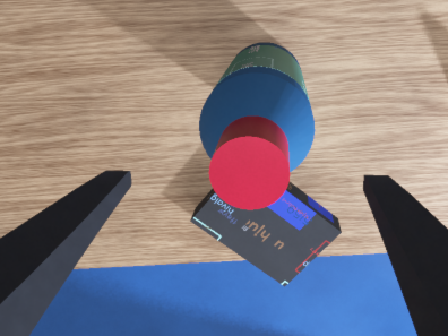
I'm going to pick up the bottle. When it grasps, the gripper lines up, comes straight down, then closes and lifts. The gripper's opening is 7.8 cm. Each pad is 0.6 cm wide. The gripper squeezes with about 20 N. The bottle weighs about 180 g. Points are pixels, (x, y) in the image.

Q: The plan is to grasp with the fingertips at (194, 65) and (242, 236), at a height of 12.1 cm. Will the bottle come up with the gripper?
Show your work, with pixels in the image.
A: Way in: clear.
The fingers overlap it by 2.5 cm from their tips.
They meet a corner or a slope.
That's too steep for friction to hold.
Answer: No
